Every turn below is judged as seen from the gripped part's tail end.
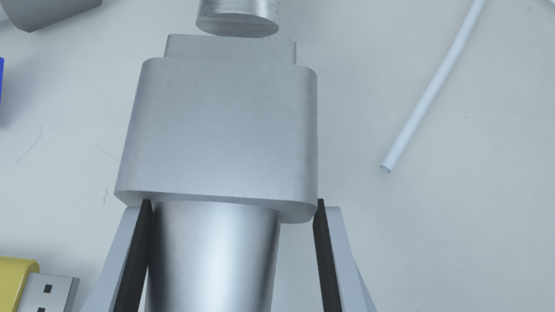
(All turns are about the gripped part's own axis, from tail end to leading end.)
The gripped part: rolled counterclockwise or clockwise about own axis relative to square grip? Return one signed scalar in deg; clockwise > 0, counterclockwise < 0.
0.0
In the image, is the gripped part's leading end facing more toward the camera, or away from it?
away
